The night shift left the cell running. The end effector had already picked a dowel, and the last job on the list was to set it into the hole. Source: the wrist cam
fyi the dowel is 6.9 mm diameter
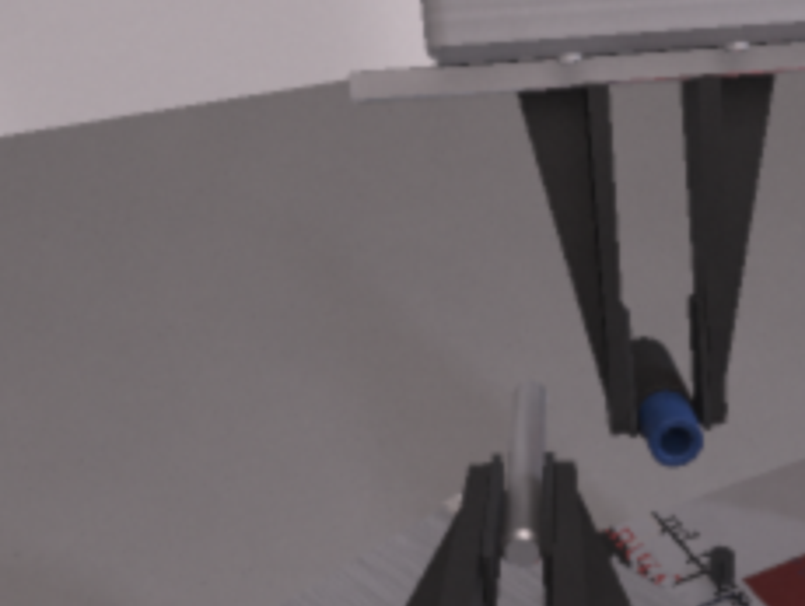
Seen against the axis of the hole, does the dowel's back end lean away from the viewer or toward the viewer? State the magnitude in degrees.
3° toward

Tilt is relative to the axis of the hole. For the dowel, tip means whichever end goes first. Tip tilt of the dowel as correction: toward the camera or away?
As correction, the tip should be tilted 3° toward the camera.

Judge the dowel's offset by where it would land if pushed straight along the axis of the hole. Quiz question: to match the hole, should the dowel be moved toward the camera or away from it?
Away from it

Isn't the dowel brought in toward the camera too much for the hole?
Yes

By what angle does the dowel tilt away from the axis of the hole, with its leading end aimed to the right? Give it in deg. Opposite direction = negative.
5

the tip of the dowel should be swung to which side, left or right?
left

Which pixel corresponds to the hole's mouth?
(676, 443)

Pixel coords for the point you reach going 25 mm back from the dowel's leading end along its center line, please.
(527, 452)

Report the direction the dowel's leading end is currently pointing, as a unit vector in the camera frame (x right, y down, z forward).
[-0.01, -0.35, 0.94]

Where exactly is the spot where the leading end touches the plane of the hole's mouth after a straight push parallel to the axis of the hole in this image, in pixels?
(530, 392)

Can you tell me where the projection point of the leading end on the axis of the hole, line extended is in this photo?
(677, 444)

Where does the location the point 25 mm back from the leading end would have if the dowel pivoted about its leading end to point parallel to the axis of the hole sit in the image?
(541, 455)
